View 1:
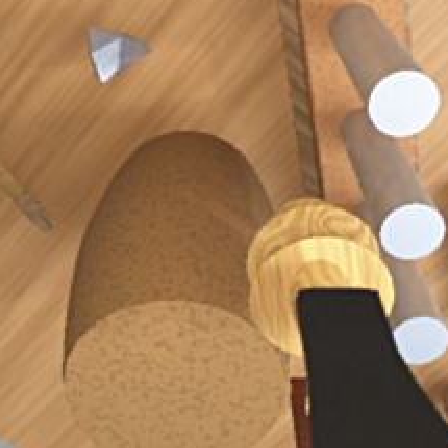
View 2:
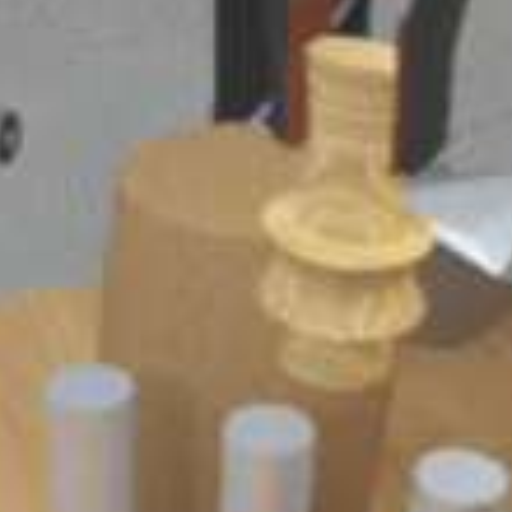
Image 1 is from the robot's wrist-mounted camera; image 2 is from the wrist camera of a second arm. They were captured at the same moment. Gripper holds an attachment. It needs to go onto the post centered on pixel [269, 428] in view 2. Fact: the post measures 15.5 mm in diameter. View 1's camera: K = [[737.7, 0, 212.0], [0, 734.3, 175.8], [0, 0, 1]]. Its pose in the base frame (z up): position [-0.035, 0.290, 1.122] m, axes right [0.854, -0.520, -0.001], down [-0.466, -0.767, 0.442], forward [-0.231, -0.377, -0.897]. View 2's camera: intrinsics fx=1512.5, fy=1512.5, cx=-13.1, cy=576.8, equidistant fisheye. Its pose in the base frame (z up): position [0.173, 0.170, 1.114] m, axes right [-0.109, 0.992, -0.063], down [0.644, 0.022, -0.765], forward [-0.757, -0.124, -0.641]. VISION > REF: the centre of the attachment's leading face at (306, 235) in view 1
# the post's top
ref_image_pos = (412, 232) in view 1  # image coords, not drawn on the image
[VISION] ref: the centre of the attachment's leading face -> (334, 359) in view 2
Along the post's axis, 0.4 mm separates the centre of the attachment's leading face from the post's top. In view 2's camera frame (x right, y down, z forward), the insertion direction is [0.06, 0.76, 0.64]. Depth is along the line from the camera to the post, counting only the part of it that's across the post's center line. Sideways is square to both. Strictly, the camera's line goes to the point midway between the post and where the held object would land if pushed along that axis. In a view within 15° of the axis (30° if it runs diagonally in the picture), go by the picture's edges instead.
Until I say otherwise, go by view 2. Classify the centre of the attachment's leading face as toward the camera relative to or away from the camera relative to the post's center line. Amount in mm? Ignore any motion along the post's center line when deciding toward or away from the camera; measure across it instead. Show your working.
View 2: leading end at (334, 359), post at (269, 428)
View 1: leading end at (306, 235), post at (412, 232)
Let g be the gap along the axis, d the offset away from view 2's camera, and s the offset to the right in view 2
s ≈ 10.7 mm
In view 2 it looks 13.5 mm out along the axis: 0.83 g + 0.56 d - 0.01 s = 13.5
In view 1 it looks -23.2 mm across the axis (right is positive): -1.0 d + 0.04 s = -23.2
Solving: g = 0.5 mm, d = 23.6 mm
Answer: Away, 23.6 mm
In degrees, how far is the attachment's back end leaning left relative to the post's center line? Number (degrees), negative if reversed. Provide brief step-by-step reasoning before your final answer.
Leading end at (334, 359)
50 mm back along its center line: (359, 108)
If it were straight, that would be at (351, 106)
The difference has a component of 8.0 px right
At about 5.98 px/mm, that's 8.0 / 5.98 = 1.3 mm
Its back end leans asin(1.3 / 50) = 1° that way, so its leading end points left
Answer: -1
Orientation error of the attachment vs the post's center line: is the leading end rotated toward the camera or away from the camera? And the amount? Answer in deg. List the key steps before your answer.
Leading end at (334, 359)
50 mm back along its center line: (359, 108)
If it were straight, that would be at (351, 106)
The difference has a component of 1.1 px toward the camera
At about 2.23 px/mm, that's 1.1 / 2.23 = 0.5 mm
Its back end leans asin(0.5 / 50) = 1° that way, so its leading end points away from the camera
Answer: Away, 1 degree
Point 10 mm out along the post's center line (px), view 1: (422, 254)
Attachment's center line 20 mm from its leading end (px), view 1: (316, 279)
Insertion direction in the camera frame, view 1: [0.00, -0.44, 0.90]
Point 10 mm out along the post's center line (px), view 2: (272, 379)
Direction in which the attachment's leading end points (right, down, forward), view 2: [0.04, 0.76, 0.65]
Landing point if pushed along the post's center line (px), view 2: (334, 361)
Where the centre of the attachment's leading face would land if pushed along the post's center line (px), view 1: (306, 234)
